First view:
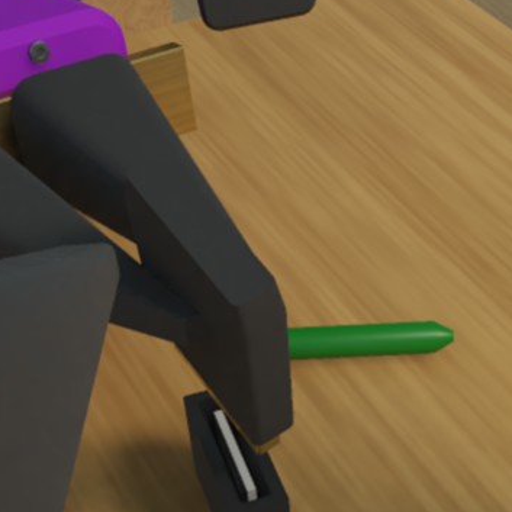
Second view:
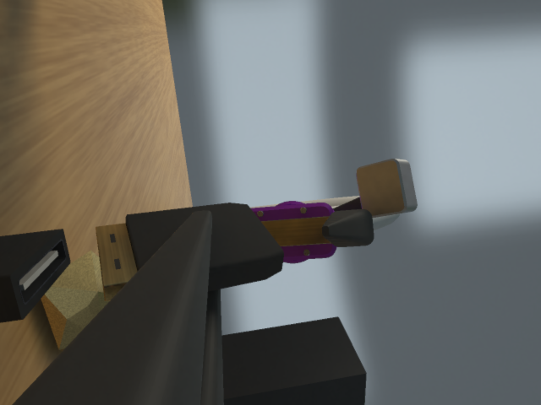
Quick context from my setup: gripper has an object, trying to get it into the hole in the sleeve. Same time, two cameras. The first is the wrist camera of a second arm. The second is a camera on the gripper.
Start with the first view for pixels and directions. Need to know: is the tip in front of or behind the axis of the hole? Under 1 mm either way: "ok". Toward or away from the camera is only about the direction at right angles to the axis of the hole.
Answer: ok
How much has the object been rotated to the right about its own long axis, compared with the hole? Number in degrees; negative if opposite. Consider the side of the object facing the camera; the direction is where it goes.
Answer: 16
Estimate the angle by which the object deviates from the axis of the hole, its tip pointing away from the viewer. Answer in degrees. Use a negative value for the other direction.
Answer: 16
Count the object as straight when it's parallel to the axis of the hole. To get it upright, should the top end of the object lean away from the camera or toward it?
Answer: away
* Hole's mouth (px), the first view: (233, 446)
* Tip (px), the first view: (226, 393)
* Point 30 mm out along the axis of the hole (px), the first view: (218, 332)
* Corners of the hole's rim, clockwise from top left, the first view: (199, 401), (227, 394), (271, 494), (241, 503)
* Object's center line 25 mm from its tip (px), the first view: (214, 320)
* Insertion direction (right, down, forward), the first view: [0.03, 0.67, 0.74]
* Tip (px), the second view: (99, 260)
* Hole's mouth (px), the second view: (45, 267)
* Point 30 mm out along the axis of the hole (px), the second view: (155, 253)
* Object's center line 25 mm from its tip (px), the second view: (186, 247)
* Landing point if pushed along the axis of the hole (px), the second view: (45, 267)
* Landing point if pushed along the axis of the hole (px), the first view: (233, 446)
